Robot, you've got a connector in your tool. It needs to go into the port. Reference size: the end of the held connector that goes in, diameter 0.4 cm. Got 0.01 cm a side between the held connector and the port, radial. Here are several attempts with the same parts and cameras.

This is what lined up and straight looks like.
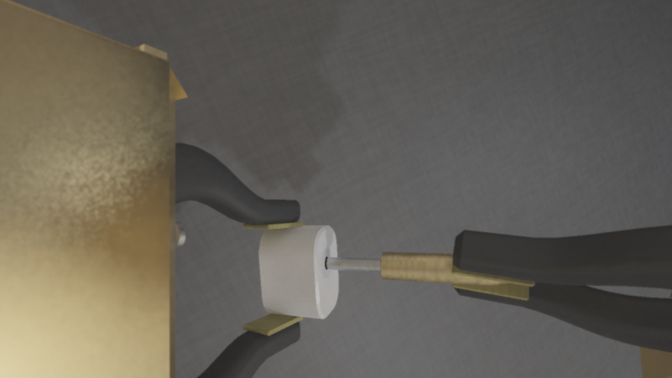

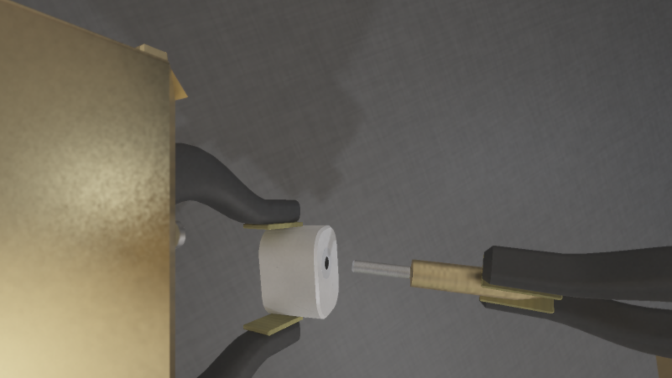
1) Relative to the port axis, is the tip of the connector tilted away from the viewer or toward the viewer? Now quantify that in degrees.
11° toward
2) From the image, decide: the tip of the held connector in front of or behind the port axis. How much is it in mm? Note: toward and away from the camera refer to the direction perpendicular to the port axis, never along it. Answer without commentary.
0.9 mm behind
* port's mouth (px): (326, 263)

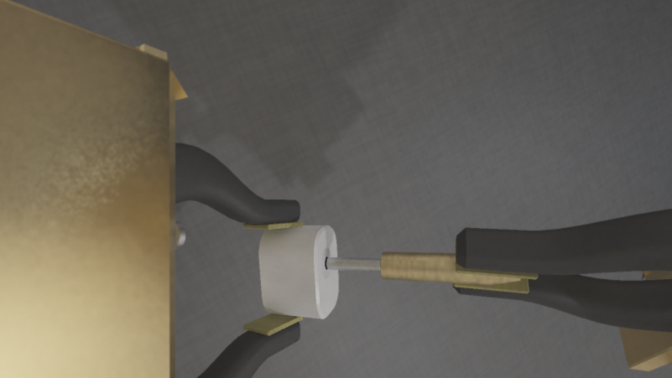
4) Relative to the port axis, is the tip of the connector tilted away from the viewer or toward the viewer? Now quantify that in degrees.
1° away
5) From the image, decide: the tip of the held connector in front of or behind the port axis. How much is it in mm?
0.0 mm
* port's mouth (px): (326, 263)

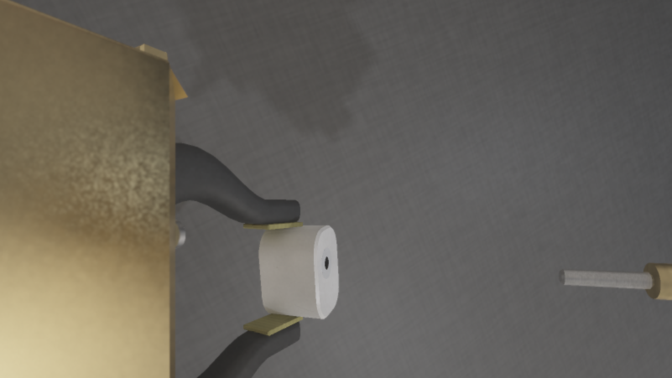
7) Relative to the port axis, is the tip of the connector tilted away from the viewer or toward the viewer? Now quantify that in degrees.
0°
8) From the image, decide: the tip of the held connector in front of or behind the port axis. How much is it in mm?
0.9 mm in front
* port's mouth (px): (326, 263)

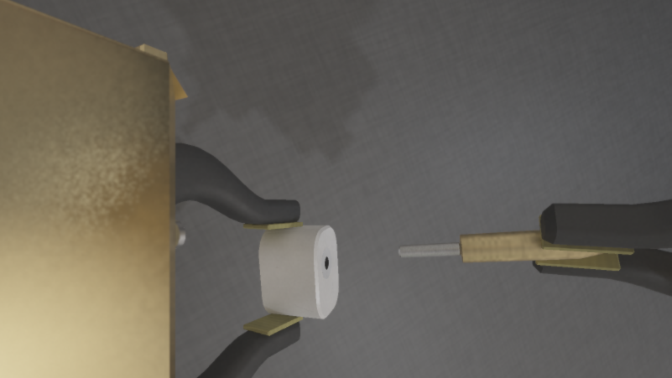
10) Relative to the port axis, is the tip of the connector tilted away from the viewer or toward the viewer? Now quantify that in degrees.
2° toward
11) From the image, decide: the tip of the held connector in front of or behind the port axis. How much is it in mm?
4.8 mm behind
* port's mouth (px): (326, 263)
